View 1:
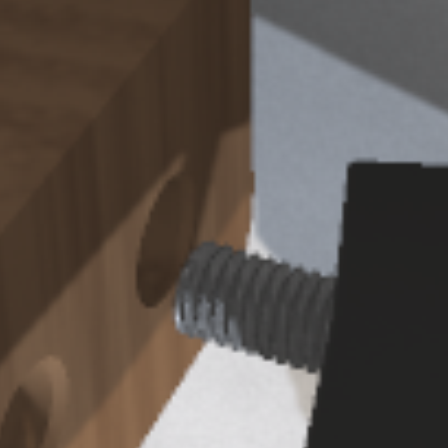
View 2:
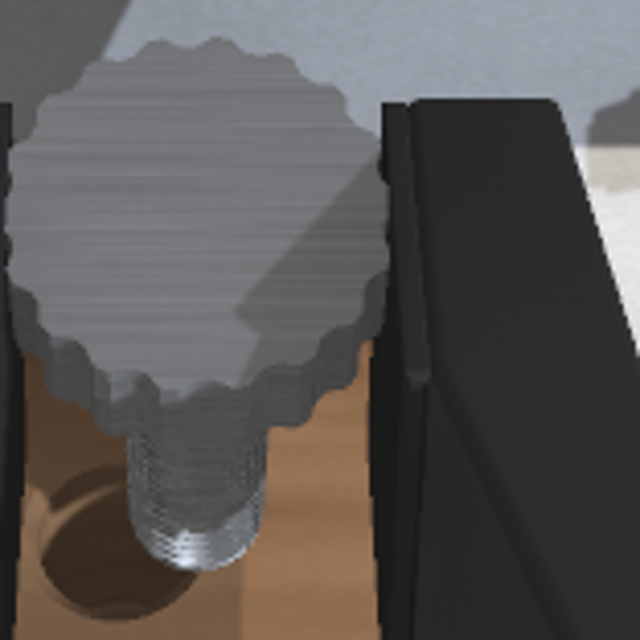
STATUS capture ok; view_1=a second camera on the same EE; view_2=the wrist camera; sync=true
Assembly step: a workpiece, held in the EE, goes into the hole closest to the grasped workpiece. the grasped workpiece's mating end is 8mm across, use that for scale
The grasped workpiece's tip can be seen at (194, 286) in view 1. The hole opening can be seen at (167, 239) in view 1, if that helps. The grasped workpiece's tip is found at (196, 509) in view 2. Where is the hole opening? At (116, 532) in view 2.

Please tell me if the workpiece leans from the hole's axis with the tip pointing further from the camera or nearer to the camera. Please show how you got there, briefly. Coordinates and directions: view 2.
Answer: If it were straight, the workpiece would be seen about 25° from end-on
It's seen about 23° from end-on
Its back end leans 25 - 23 = 2° nearer to the camera, so its tip points further from the camera
=> further
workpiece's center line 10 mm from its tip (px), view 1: (309, 320)
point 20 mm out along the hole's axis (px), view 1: (408, 301)
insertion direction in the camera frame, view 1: [-0.95, -0.22, 0.21]
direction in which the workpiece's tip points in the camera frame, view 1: [-0.94, -0.24, 0.24]
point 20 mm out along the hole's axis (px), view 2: (108, 372)
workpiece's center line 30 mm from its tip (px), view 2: (196, 273)
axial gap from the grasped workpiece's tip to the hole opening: 1.9 mm
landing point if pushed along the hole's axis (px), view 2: (196, 523)
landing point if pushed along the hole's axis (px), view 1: (171, 280)
